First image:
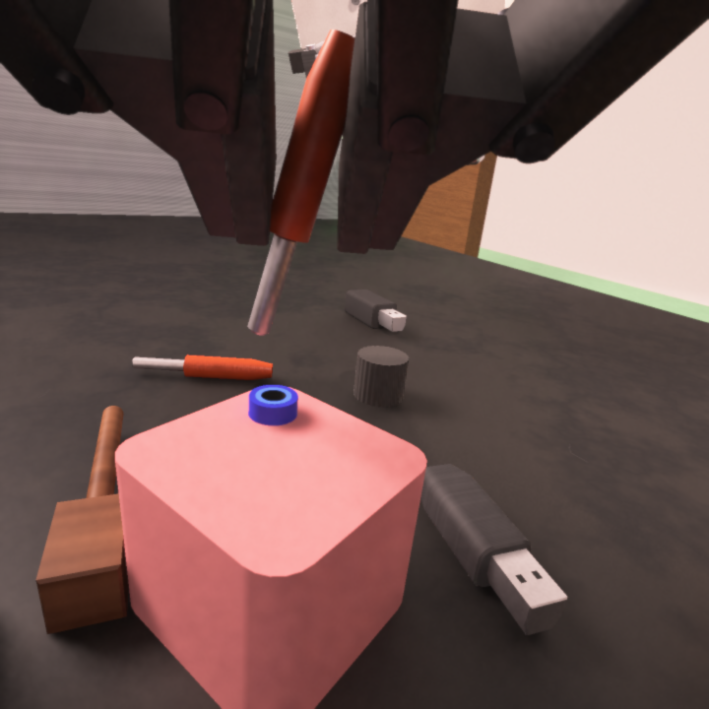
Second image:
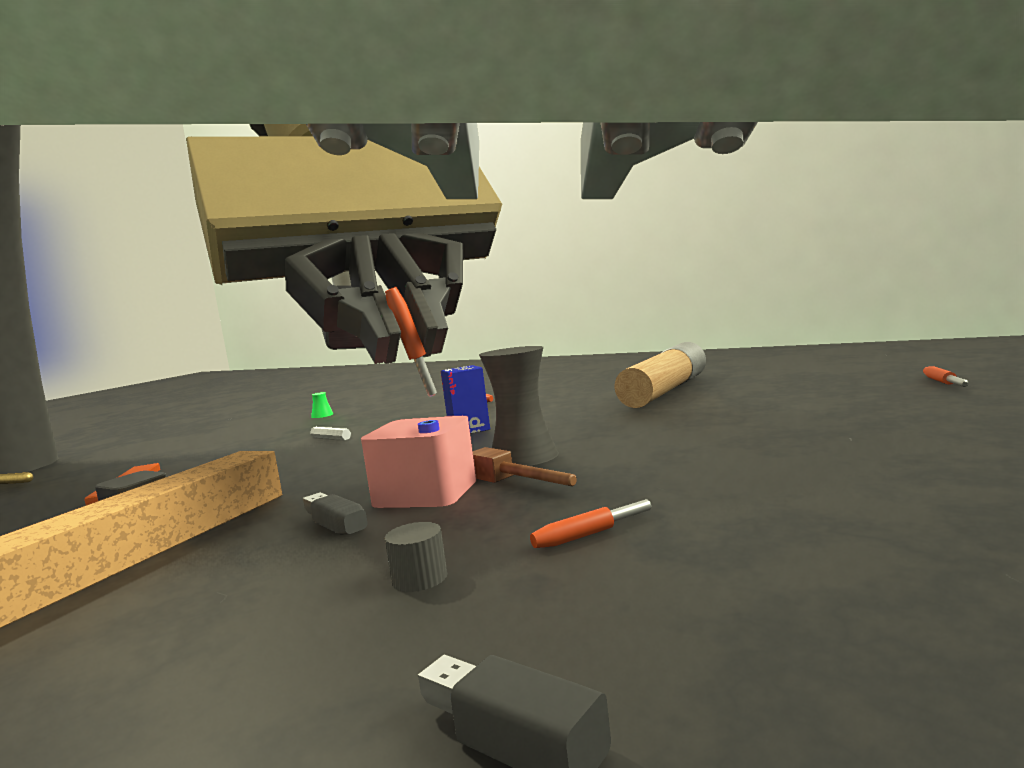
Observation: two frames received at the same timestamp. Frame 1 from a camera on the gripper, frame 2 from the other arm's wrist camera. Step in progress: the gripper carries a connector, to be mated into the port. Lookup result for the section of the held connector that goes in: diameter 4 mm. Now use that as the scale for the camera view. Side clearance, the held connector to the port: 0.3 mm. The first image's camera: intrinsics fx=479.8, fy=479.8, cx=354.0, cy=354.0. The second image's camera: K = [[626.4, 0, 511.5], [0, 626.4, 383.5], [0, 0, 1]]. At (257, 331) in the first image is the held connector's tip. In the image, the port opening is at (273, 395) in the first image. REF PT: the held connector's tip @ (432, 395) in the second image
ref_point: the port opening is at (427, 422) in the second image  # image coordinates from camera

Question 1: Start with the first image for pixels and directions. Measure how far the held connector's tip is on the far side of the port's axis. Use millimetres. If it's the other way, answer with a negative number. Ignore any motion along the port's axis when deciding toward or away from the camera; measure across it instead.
+2

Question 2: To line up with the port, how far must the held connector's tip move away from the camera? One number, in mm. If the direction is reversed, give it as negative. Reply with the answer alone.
-2

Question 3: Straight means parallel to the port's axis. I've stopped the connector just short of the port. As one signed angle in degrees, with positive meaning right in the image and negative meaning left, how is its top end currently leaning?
14.1°

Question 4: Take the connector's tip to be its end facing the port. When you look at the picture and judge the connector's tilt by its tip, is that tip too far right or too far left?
The tip is too far left.
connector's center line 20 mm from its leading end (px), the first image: (290, 222)
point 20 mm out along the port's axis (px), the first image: (277, 290)
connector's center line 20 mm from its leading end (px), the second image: (415, 351)
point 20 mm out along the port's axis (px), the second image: (421, 376)
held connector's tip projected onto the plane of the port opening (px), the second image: (436, 421)
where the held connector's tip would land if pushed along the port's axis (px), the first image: (256, 390)

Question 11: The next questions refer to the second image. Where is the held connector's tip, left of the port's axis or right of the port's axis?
right

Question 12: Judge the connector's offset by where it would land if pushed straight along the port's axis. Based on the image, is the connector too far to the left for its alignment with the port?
No
